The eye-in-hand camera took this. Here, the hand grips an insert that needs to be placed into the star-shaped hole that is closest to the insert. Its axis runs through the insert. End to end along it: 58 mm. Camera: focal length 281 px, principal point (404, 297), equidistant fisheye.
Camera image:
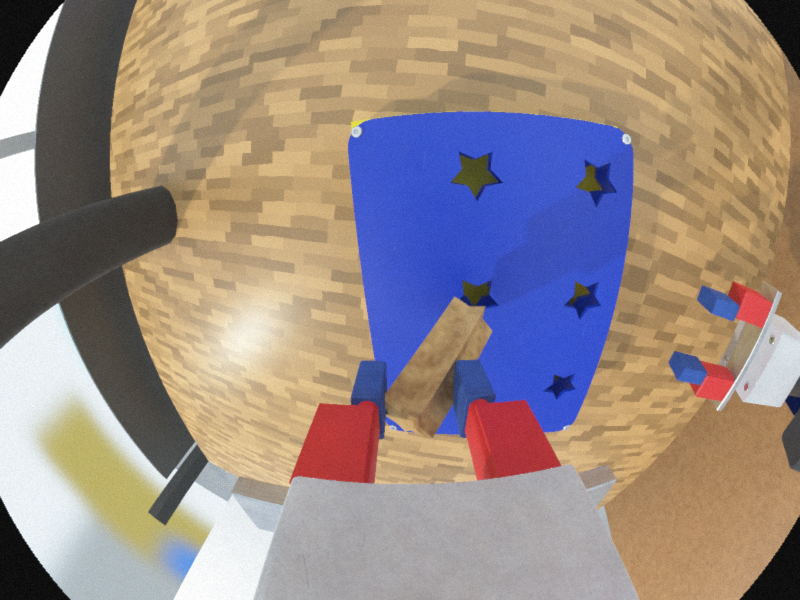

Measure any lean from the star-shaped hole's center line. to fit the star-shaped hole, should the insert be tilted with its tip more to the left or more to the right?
left

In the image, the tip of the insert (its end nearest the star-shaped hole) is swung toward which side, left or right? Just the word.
right

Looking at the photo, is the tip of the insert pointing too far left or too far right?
It's pointing too far right.

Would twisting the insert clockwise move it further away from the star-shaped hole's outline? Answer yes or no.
Yes

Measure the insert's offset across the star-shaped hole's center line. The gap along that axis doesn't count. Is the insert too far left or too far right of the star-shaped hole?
left

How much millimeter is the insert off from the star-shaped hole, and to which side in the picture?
4 mm to the left

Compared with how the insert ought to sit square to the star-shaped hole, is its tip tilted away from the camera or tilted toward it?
Toward it

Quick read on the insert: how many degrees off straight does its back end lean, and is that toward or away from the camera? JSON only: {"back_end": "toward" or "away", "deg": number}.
{"back_end": "away", "deg": 15}
